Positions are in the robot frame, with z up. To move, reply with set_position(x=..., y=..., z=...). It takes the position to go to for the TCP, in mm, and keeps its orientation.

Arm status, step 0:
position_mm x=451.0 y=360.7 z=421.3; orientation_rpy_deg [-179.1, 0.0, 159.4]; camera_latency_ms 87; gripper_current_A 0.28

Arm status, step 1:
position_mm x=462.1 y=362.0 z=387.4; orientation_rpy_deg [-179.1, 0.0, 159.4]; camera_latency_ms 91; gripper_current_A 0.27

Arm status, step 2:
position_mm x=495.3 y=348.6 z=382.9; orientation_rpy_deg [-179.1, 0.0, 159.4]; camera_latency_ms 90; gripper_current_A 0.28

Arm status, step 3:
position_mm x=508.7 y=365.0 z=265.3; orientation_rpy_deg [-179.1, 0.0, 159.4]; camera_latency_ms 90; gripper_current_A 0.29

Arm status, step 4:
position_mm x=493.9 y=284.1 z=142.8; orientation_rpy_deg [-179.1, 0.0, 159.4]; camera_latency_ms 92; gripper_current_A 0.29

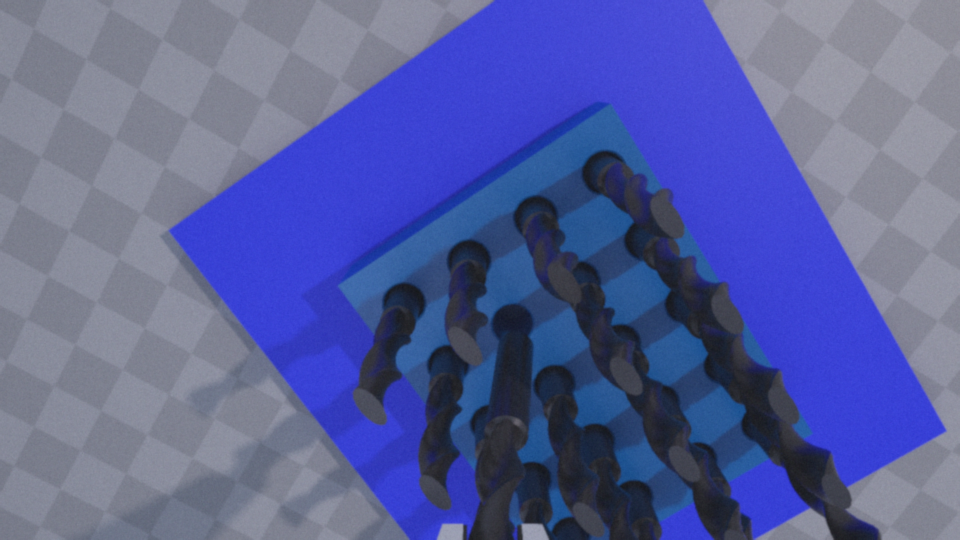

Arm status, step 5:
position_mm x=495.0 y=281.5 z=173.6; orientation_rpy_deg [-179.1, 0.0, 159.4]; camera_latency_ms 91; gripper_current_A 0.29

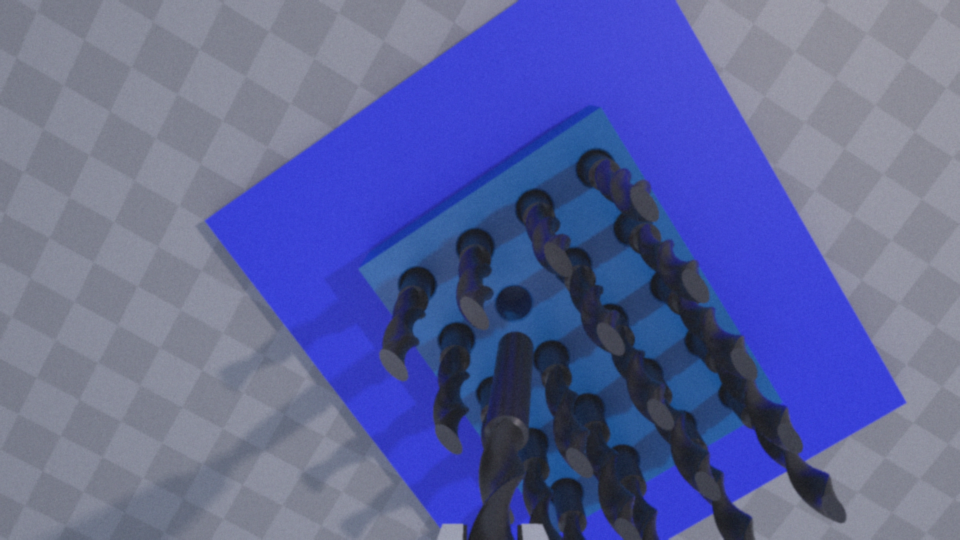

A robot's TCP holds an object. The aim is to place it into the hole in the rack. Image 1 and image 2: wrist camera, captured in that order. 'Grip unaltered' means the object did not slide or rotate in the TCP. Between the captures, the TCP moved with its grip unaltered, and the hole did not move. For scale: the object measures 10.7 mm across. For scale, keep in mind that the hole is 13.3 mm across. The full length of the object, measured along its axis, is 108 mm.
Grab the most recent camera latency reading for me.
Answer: 91 ms

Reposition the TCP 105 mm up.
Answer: set_position(x=495.0, y=281.5, z=278.6)
